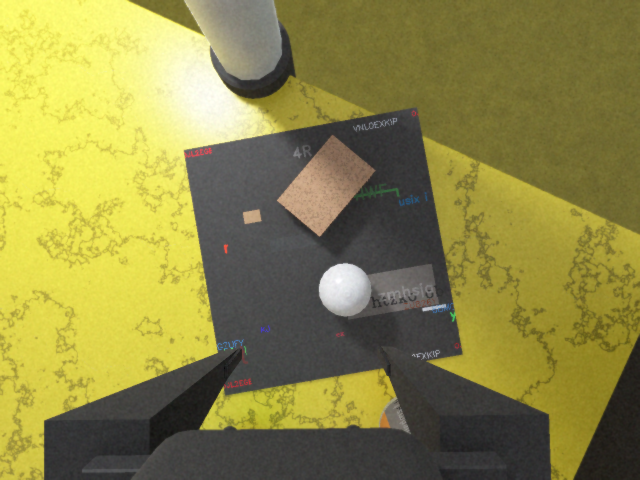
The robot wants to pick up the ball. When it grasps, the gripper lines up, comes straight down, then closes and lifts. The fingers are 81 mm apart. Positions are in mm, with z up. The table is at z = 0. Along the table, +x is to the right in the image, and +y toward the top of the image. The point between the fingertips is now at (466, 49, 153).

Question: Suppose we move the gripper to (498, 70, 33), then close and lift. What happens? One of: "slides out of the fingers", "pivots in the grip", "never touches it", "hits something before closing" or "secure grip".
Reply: secure grip

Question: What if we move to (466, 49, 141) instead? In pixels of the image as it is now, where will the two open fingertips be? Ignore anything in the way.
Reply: (247, 346) and (373, 344)

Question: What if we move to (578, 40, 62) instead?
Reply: (392, 325) and (481, 323)
